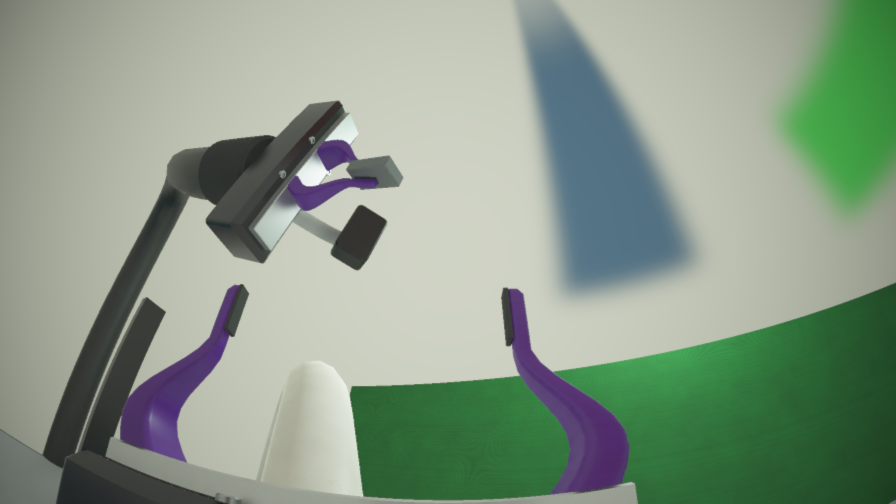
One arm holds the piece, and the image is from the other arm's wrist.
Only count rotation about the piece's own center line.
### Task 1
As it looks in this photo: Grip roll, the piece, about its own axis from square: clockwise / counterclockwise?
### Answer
Counterclockwise

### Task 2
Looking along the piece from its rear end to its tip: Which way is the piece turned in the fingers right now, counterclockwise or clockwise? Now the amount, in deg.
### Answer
5° clockwise

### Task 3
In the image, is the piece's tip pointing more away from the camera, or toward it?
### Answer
Toward
